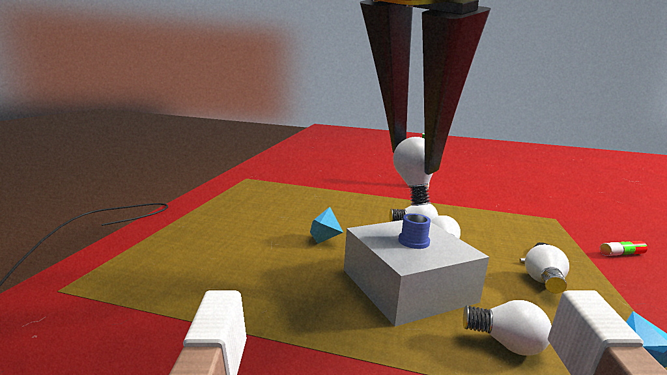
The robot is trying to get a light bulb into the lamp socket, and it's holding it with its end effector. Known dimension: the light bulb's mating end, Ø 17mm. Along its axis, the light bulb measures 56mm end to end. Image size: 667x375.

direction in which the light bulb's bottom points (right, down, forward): [0.13, 0.99, 0.01]
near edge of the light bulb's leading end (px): x=420, y=205
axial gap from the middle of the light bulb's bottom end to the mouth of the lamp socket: 13.2 mm
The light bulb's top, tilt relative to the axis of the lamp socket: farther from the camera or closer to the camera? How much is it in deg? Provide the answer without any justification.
farther, 14 deg
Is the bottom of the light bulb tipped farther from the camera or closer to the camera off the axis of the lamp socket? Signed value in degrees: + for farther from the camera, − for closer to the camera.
-14
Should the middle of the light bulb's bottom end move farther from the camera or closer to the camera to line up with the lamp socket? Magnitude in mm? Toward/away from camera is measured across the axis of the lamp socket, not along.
Hard to tell from this view: probably between 4.0 mm closer and 6.0 mm farther. A closer look or another angle would help.
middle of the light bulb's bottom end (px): x=420, y=204
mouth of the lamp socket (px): x=416, y=218
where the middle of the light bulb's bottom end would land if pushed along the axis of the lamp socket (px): x=418, y=219
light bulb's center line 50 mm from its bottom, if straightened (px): x=428, y=145
